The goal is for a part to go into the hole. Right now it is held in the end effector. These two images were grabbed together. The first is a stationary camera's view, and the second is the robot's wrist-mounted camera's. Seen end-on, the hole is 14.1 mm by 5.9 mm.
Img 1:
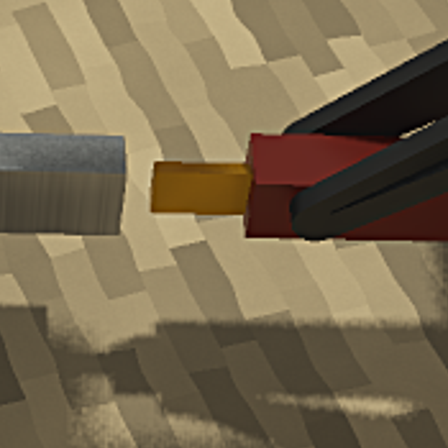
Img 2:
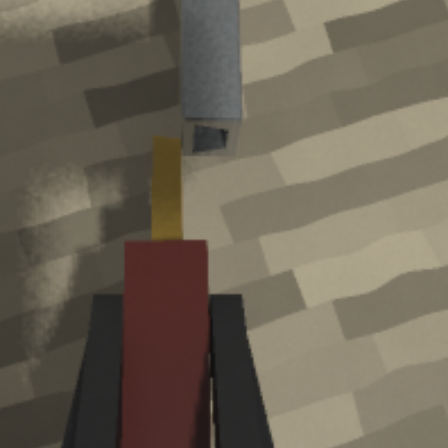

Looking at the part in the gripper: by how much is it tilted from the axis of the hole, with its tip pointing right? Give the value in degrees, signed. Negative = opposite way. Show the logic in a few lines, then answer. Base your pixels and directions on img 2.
Tip at [168, 147]
30 mm back along its center line: [168, 327]
If it were straight, that would be at [168, 328]
The difference has a component of 0.2 px right
At about 6.43 px/mm, that's 0.2 / 6.43 = 0.0 mm
Its rear end leans asin(0.0 / 30) = 0° that way
So: 0
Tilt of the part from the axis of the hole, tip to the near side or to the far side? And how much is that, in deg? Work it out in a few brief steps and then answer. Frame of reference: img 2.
If it were straight, the part would be seen about 70° from end-on
It's seen about 69° from end-on
Its rear end leans 70 - 69 = 1° to the near side, so its tip points to the far side
So: far side, 1 degree
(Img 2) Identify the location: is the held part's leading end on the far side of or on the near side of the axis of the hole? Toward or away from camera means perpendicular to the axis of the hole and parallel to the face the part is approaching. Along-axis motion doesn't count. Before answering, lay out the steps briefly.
Img 2: tip at [168, 147], hole at [210, 139]
Img 1: tip at [152, 184], hole at [122, 186]
Let g be the gap along the axis, d the offset away from img 2's camera, and s the offset to the right in img 2
s ≈ -7.3 mm
In img 2 it looks 1.2 mm out along the axis: 0.93 g + 0.36 d + 0.01 s = 1.2
In img 1 it looks -0.5 mm across the axis (down is positive): 0.67 d - 0.74 s = -0.5
Solving: g = 4.8 mm, d = -8.8 mm
So: near side
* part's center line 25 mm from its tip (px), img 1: [283, 186]
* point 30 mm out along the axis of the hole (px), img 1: [274, 189]
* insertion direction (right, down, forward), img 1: [-1.00, -0.02, -0.04]
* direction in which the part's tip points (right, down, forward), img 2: [0.00, -0.92, 0.39]
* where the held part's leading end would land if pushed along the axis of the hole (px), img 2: [168, 121]
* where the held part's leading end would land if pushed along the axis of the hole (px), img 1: [127, 183]
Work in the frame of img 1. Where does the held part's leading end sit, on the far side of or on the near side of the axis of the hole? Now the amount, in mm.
near side, 11.4 mm
